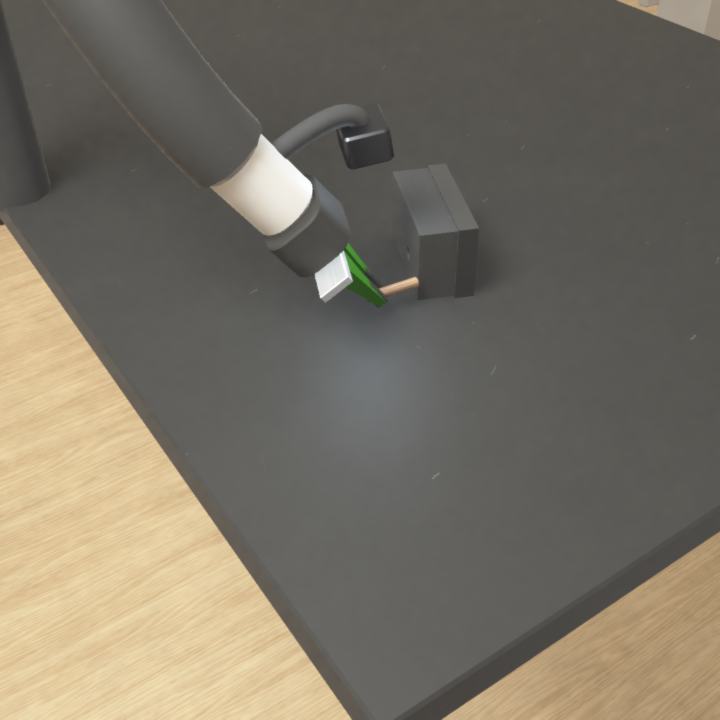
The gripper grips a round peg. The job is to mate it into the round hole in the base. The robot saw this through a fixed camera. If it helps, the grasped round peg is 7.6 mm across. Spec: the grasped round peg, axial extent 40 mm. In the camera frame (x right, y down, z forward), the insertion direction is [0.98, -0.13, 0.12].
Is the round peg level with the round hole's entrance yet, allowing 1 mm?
yes
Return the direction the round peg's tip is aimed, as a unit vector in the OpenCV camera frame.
[0.91, -0.31, 0.28]
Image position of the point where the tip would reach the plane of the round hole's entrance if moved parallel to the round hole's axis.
(418, 281)
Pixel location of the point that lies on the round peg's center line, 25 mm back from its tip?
(386, 291)
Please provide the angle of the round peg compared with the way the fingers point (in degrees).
55.8°
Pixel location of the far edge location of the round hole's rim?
(407, 253)
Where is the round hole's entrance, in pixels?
(408, 253)
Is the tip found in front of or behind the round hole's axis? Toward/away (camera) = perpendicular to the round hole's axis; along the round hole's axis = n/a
in front
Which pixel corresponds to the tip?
(417, 281)
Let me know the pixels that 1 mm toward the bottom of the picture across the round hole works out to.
1.3
